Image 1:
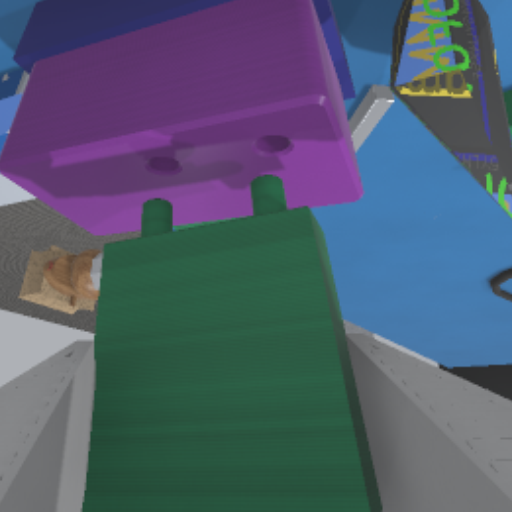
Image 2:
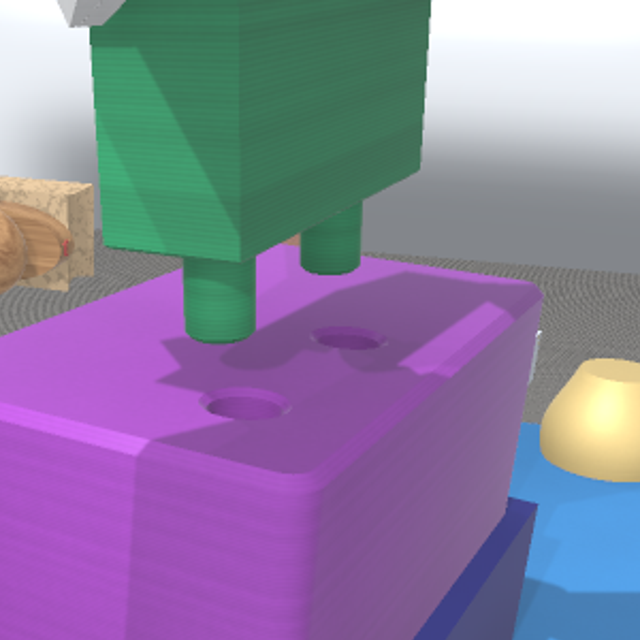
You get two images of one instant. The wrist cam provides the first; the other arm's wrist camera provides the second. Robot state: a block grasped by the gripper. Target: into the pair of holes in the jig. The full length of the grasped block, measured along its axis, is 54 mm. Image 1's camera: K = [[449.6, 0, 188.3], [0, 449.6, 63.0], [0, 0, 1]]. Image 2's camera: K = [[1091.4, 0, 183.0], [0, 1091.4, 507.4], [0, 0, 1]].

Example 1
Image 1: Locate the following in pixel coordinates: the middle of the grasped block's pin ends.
(209, 192)
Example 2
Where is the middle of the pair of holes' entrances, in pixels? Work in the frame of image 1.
(215, 157)
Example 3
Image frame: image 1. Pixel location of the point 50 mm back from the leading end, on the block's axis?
(224, 476)
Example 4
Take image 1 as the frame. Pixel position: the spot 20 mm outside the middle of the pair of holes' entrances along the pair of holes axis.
(214, 241)
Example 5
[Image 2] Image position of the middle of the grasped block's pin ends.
(279, 298)
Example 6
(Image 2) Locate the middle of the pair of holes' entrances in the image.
(301, 367)
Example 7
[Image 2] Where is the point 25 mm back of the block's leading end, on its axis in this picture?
(281, 65)
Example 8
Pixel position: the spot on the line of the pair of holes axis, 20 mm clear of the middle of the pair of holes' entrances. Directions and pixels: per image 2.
(316, 185)
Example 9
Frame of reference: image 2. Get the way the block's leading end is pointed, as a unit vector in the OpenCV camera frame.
[0.03, 0.89, 0.46]
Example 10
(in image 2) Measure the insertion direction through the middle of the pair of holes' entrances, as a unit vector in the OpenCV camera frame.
[-0.03, 0.90, 0.44]
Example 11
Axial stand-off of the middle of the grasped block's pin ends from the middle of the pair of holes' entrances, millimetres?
6.4 mm
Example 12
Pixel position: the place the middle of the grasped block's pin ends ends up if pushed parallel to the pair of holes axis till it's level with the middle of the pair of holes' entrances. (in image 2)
(275, 351)
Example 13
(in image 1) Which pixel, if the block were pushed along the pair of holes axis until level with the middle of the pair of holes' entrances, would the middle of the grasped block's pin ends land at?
(210, 168)
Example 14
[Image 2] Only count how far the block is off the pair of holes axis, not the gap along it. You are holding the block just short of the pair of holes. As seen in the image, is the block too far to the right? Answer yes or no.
No
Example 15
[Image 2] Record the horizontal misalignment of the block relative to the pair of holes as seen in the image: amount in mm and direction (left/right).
3.1 mm left
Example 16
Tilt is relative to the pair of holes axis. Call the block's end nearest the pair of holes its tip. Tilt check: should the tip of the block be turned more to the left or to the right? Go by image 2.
left
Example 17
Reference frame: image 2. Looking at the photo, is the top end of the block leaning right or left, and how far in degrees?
Left, 3°
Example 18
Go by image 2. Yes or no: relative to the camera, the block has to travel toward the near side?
Yes
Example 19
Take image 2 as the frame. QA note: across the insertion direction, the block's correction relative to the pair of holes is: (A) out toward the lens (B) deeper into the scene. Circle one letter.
A
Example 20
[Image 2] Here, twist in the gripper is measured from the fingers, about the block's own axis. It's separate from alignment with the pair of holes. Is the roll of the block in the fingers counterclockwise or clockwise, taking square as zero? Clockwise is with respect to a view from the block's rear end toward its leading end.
Counterclockwise
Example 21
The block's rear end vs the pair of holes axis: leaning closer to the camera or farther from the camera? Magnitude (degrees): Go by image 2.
Closer, 2°
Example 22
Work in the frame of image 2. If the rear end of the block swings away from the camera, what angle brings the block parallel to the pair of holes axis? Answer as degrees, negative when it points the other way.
2
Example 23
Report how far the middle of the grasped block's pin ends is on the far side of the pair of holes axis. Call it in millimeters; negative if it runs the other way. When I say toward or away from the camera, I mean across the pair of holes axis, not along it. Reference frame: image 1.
5.9
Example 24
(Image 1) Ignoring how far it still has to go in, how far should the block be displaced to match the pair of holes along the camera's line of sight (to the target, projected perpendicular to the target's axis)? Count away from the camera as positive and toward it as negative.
-5.9 mm
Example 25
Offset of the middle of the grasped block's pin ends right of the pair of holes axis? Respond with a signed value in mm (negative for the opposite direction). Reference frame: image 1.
-1.3
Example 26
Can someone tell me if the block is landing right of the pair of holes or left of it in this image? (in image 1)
It's landing left of it.
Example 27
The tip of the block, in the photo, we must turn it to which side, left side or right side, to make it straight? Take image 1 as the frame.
right
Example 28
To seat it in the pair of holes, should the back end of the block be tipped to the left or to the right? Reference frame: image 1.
left
